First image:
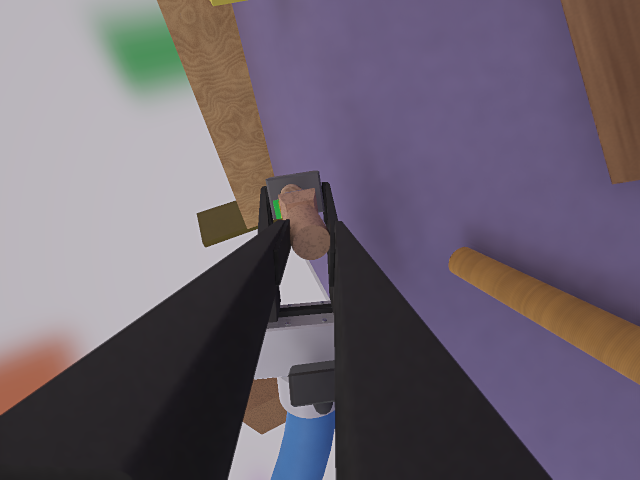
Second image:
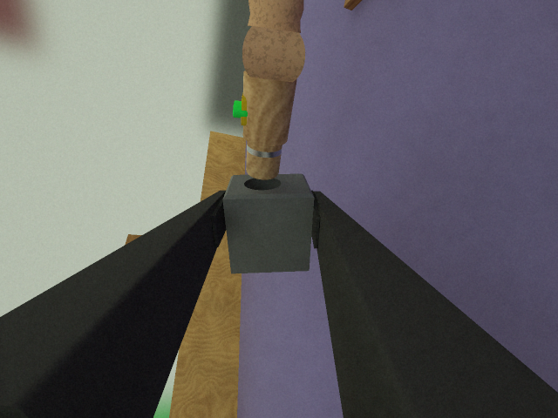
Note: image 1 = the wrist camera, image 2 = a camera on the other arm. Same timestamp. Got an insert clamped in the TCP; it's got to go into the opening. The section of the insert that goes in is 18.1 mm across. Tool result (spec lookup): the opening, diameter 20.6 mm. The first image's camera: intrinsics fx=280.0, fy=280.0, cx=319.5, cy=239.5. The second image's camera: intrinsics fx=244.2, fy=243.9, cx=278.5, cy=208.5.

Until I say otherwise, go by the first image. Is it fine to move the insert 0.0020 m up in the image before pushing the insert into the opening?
No. That move goes the wrong way. Swing the insert's tail end 7° left and 9° up in the image, pivoting on its tip. Shift the insert 0.0020 m down in the image. Then guide it straight in.
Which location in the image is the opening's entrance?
[292, 196]
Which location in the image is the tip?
[291, 194]
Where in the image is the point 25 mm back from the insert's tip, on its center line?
[295, 203]
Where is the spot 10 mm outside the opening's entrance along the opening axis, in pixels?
[291, 197]
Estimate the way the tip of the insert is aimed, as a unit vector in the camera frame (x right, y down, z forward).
[-0.20, -0.40, 0.90]
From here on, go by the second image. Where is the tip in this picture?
[262, 172]
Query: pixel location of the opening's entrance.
[262, 183]
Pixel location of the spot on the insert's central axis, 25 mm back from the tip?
[266, 126]
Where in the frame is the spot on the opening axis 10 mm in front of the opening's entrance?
[262, 165]
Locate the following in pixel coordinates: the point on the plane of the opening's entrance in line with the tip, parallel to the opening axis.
[262, 182]
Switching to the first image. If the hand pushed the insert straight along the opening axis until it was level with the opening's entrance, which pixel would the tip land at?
[291, 194]
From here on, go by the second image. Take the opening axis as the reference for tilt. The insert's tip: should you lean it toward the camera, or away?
toward
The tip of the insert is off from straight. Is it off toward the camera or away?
away
